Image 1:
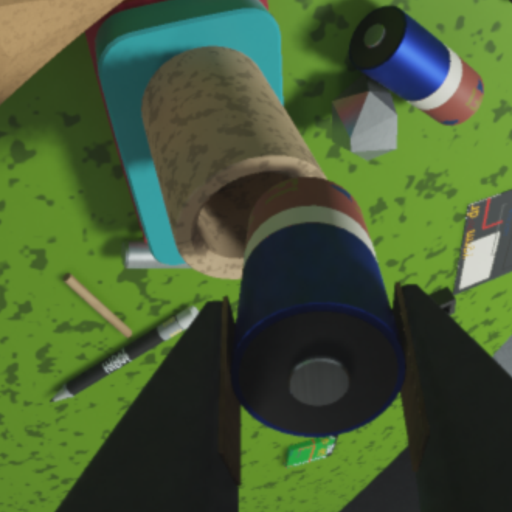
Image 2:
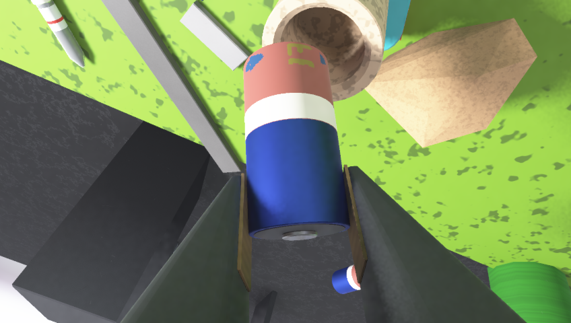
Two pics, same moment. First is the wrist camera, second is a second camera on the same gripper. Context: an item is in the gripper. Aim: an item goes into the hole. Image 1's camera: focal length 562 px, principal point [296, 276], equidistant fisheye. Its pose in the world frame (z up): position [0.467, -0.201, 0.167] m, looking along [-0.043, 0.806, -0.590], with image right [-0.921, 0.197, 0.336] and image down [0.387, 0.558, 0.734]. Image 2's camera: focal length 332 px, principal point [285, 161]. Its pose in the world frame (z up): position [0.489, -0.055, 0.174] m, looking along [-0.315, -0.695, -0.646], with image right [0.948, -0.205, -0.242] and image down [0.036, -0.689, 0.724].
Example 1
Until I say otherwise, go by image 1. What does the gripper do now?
Tilt the item's rear end 10.5 degrees to the right and 25.9 degrees away from the viewer, pivoting on its tip. Shift the item 10 mm to the left. Then slide it straight in.
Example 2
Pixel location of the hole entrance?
[256, 223]
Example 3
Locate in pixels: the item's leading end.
[306, 230]
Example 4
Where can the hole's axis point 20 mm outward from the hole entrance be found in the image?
[284, 288]
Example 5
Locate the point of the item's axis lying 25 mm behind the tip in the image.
[311, 289]
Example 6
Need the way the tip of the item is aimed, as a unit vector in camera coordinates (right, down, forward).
[-0.02, -0.50, 0.87]
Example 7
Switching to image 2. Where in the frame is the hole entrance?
[320, 53]
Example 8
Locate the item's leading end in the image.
[285, 69]
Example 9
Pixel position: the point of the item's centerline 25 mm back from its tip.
[291, 143]
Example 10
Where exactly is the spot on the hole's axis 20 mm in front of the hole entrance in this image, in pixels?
[307, 90]
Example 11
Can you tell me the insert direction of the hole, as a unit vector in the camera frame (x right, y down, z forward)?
[0.24, -0.72, 0.65]
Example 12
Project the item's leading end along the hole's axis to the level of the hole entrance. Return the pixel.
[291, 56]
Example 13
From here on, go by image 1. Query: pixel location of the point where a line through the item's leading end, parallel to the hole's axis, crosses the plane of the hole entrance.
[294, 207]
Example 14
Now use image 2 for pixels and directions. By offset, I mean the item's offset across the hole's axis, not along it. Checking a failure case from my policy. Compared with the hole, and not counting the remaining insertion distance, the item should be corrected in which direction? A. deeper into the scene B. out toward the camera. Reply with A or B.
B
